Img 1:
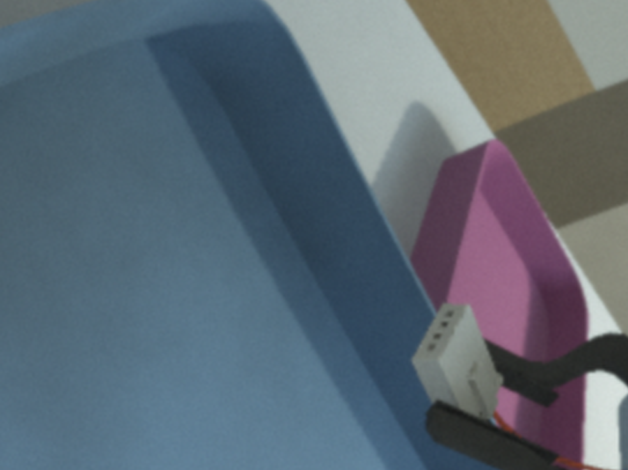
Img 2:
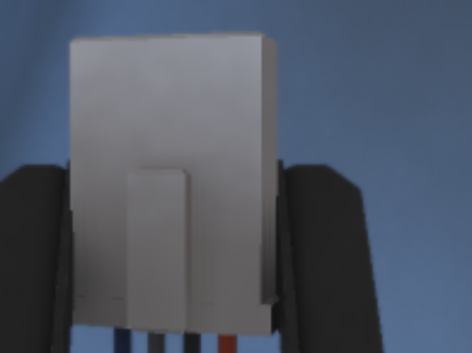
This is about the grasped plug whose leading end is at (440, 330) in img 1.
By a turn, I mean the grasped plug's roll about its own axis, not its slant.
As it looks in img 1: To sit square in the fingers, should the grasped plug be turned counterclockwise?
yes
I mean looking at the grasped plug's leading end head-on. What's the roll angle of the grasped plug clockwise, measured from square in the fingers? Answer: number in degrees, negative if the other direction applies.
17
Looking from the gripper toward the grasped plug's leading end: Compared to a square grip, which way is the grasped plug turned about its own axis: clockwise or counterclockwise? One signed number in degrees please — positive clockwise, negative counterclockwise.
-17
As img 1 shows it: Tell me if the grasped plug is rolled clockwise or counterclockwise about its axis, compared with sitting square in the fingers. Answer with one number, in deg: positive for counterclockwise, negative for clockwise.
-17
